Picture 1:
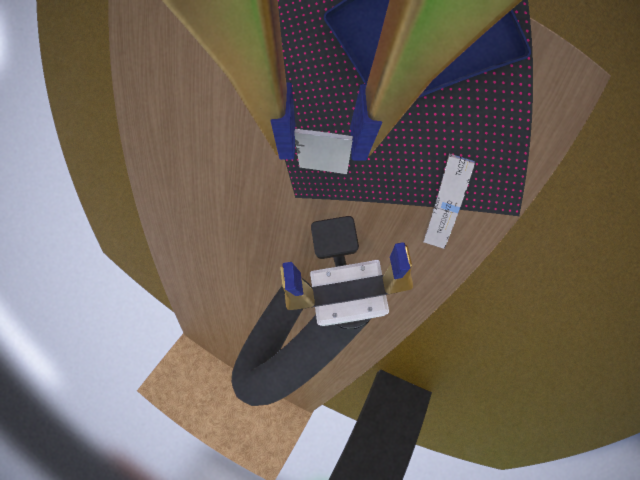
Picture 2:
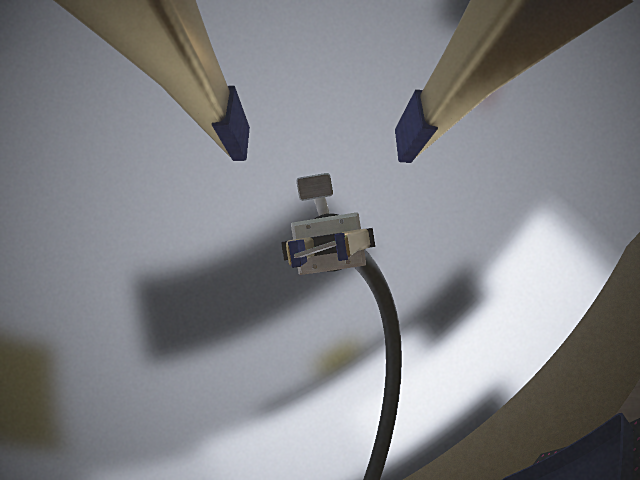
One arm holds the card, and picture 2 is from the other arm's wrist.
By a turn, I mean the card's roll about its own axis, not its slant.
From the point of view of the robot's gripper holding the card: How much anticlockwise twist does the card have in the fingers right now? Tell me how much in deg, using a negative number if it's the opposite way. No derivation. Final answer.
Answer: -10
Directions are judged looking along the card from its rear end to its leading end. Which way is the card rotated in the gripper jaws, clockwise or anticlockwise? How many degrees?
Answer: 10 degrees clockwise
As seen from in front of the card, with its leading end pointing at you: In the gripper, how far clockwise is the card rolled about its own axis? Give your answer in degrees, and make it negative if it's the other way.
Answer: -10
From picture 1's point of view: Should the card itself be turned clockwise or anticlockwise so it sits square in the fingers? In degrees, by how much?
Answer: 10 degrees anticlockwise
